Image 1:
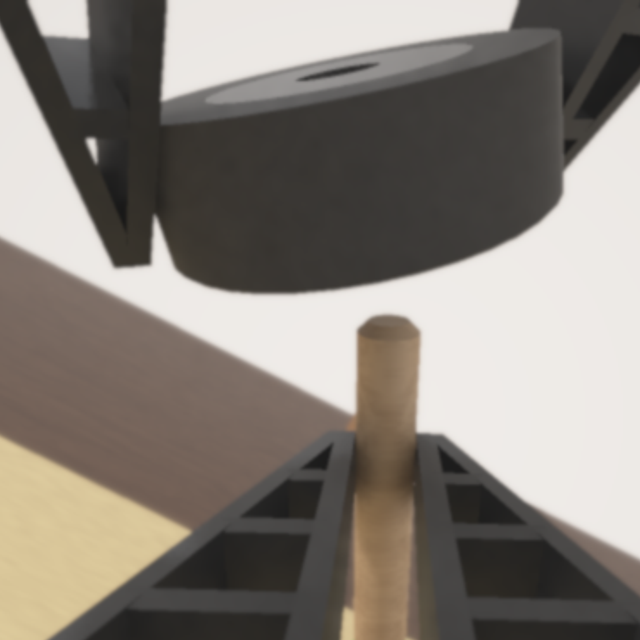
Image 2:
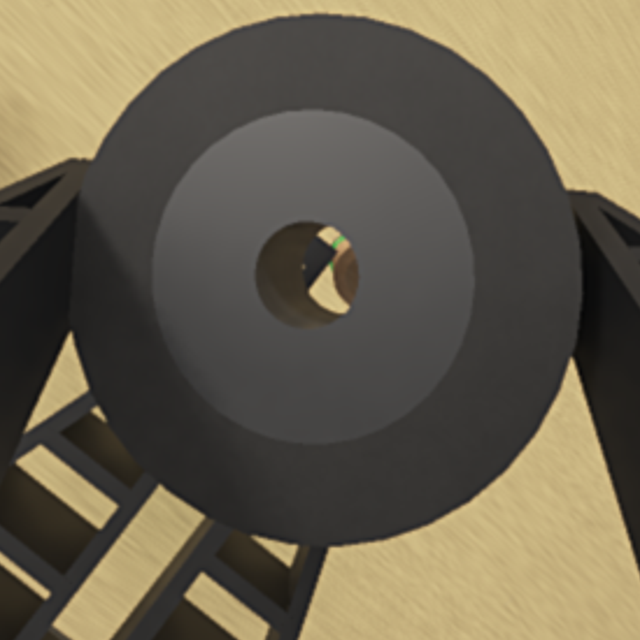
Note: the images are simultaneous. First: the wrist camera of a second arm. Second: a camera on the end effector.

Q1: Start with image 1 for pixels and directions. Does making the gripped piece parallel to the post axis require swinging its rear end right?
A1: yes
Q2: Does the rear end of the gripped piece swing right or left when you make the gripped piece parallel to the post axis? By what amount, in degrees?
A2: right, 11 deg
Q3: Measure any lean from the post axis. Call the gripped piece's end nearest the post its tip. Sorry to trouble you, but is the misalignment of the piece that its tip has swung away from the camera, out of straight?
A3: Yes
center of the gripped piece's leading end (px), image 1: [364, 217]
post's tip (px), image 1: [389, 320]
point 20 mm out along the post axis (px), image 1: [393, 180]
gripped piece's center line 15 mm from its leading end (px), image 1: [343, 102]
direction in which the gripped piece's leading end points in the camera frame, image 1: [0.17, 0.83, 0.53]
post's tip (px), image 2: [368, 277]
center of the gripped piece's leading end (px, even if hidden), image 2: [345, 268]
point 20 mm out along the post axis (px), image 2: [376, 286]
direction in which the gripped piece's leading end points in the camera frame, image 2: [0.23, 0.06, 0.97]
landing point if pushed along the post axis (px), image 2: [344, 263]
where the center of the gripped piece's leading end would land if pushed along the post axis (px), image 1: [363, 320]
